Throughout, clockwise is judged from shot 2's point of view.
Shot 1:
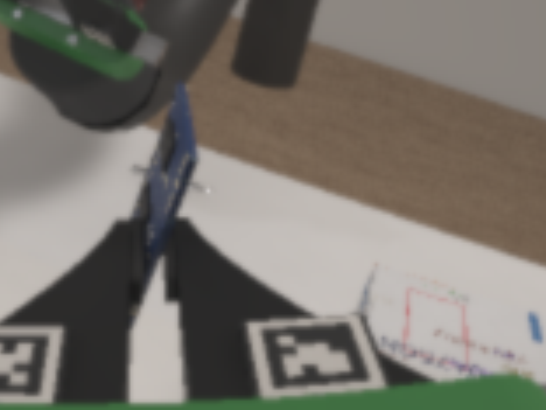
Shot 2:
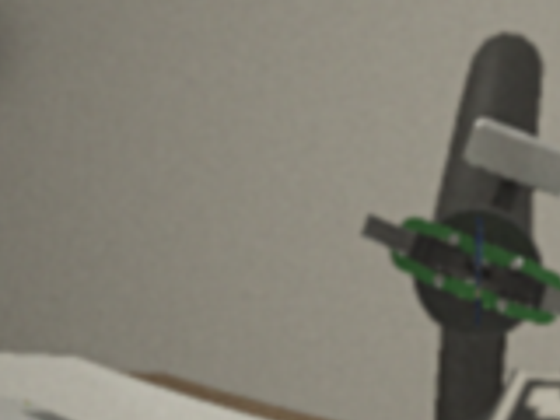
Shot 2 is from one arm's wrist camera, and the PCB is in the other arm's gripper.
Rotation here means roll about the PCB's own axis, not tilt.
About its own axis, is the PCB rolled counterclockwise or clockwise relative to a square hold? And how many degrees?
20° counterclockwise
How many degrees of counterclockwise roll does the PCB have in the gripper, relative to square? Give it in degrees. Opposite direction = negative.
20
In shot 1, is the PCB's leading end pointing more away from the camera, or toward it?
Away
